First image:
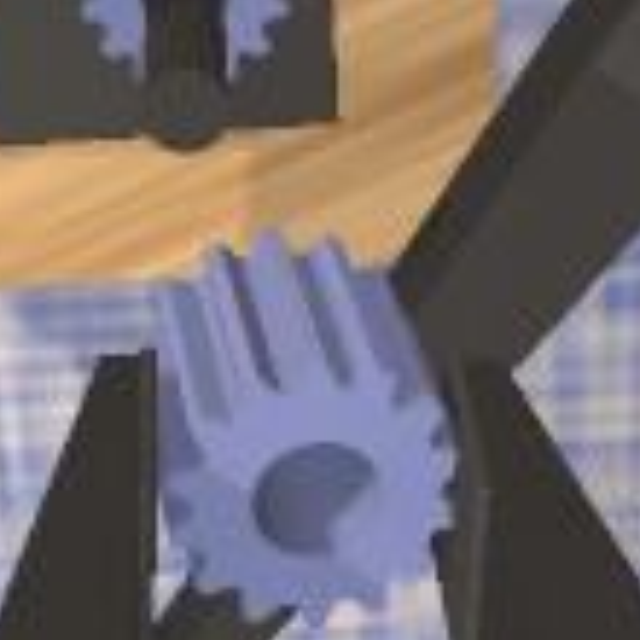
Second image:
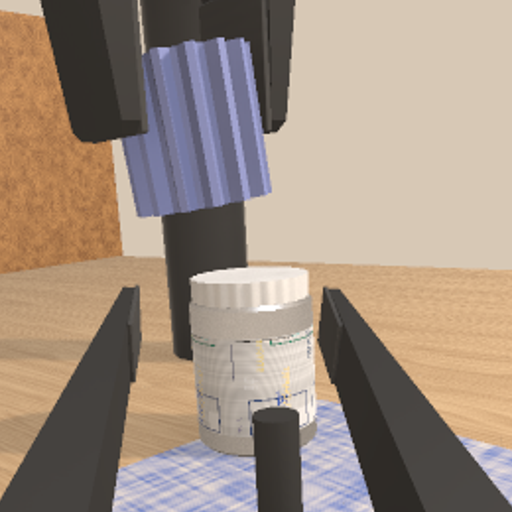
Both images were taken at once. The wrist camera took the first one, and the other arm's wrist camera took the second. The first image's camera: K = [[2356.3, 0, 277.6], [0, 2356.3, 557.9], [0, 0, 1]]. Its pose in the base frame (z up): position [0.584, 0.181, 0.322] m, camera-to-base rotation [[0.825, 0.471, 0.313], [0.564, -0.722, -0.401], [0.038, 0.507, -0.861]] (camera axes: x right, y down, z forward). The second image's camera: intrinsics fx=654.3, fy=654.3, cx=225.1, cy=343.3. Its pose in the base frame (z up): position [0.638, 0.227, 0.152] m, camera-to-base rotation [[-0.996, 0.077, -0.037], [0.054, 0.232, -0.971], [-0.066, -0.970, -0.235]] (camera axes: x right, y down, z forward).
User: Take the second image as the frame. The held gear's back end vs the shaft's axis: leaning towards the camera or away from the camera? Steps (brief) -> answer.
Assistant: If it were straight, the held gear would be seen about 89° from end-on
It's seen about 87° from end-on
Its back end leans 89 - 87 = 2° towards the camera, so its leading end points away from the camera
Answer: Towards
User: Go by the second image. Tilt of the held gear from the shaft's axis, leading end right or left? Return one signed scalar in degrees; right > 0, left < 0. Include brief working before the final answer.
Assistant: Leading end at [204, 204]
20 mm back along its center line: [181, 76]
If it were straight, that would be at [195, 75]
The difference has a component of 13.9 px left
At about 6.34 px/mm, that's 13.9 / 6.34 = 2.2 mm
Its back end leans asin(2.2 / 20) = 6° that way, so its leading end points right
Answer: 6
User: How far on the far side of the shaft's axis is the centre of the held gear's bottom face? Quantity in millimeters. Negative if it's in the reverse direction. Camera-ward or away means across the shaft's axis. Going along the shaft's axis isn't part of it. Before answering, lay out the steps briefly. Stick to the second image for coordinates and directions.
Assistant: The second image: leading end at [204, 204], shaft at [275, 414]
The first image: leading end at [272, 354], shaft at [185, 112]
Let g be the gap along the axis, d the offset away from the second image's camera, and s the offset to the right in the second image
s ≈ -9.9 mm
In the second image it looks 34.9 mm out along the axis: 0.94 g + 0.34 d + 0.02 s = 34.9
In the first image it looks 19.3 mm out along the axis: 0.34 g + 0.75 d - 0.57 s = 19.3
Solving: g = 36.8 mm, d = 1.5 mm
Answer: 1.5
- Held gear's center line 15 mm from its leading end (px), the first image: [300, 446]
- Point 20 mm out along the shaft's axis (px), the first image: [186, 192]
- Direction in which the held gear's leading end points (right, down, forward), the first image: [-0.15, -0.54, 0.83]
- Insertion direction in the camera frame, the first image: [-0.04, -0.51, 0.86]
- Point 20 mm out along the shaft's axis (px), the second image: [269, 302]
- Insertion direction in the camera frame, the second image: [0.07, 0.97, 0.23]
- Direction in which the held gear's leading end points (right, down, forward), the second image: [0.18, 0.95, 0.27]
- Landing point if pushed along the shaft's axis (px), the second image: [219, 414]
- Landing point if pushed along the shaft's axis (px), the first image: [258, 186]
